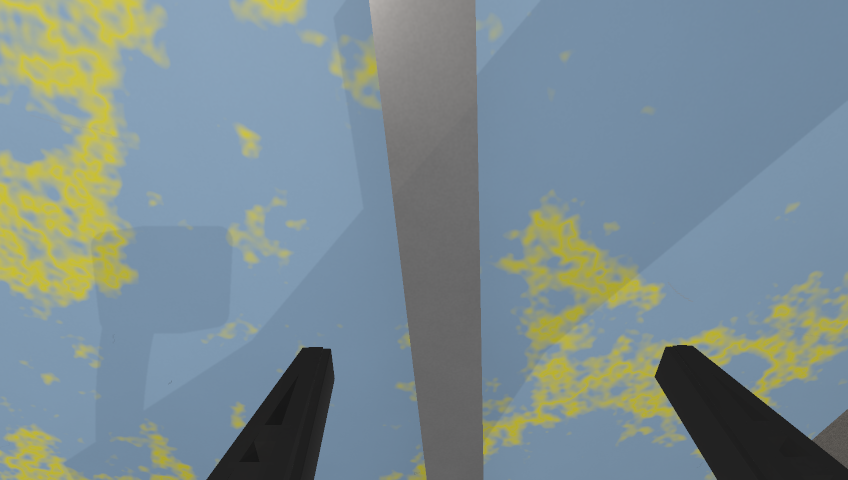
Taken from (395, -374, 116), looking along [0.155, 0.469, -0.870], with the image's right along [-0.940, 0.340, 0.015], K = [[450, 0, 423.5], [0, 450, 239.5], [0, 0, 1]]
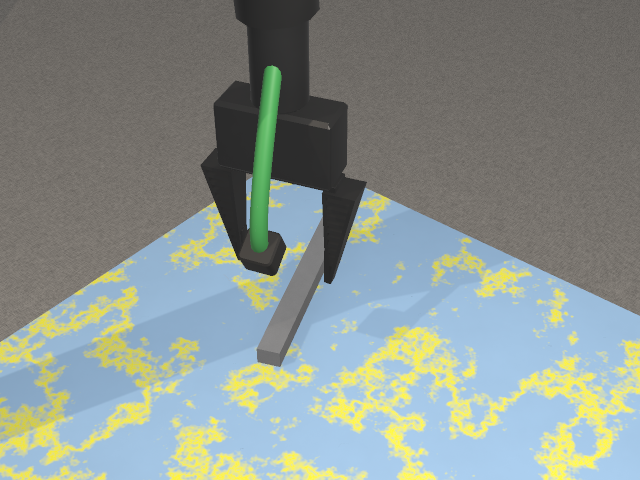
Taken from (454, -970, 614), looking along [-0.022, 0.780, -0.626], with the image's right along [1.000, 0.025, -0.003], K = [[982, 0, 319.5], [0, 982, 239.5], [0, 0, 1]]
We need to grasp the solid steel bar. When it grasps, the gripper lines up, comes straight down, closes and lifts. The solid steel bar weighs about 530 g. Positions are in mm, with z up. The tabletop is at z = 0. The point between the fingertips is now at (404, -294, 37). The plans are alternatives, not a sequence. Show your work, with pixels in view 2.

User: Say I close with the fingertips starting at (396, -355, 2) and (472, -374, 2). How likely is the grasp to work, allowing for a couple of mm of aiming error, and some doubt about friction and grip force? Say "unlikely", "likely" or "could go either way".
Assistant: Open fingertips: (274, 344) and (360, 361)
Their height above the table: 2 mm
Way in: a finger hits the solid steel bar at (270, 336).
Answer: unlikely

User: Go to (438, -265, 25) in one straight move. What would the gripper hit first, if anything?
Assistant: Path of the gripper's tip: (285, 268) to (324, 259)
Height above the table: 37 mm to 25 mm
Nothing is in the way.
Answer: Nothing

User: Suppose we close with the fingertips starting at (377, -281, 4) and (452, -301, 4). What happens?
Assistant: Open fingertips: (259, 286) and (339, 301)
Their height above the table: 4 mm
Way in: clear.
The fingers overlap it by 12 mm from their tips.
Width at the pads: 20 mm
Once gripped, the pads press on it head-on.
Weight: about 530 g
Center of mass: (303, 284), 9 mm horizontally from the middle of where it's gripped
The pads can hold that.
Answer: It's held firmly, and lifts cleanly.

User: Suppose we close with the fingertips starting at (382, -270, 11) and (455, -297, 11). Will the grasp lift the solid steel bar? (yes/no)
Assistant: Open fingertips: (264, 273) and (341, 293)
Their height above the table: 11 mm
Way in: clear.
The fingers overlap it by 6 mm from their tips.
Width at the pads: 20 mm
Once gripped, the pads press on it about 5° from head-on.
Weight: about 530 g
Center of mass: (303, 284), 2 mm horizontally from the middle of where it's gripped
The pads can hold that.
Answer: yes

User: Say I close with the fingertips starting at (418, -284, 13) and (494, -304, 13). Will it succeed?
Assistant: Open fingertips: (302, 281) and (384, 297)
Their height above the table: 13 mm
Way in: a finger hits the solid steel bar at (299, 282).
Answer: No.
